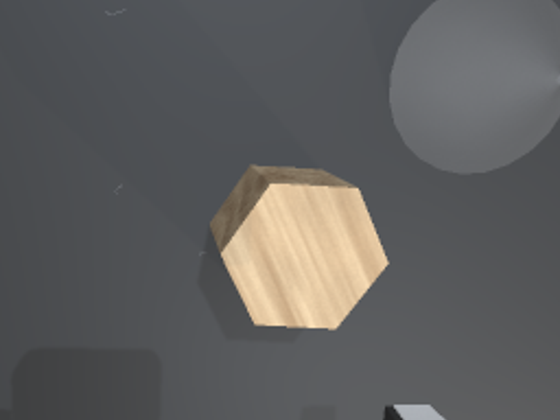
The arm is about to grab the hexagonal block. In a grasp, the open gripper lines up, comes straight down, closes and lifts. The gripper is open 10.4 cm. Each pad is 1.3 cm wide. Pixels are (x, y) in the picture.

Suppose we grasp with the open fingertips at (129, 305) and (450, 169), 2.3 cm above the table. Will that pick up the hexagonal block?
Yes
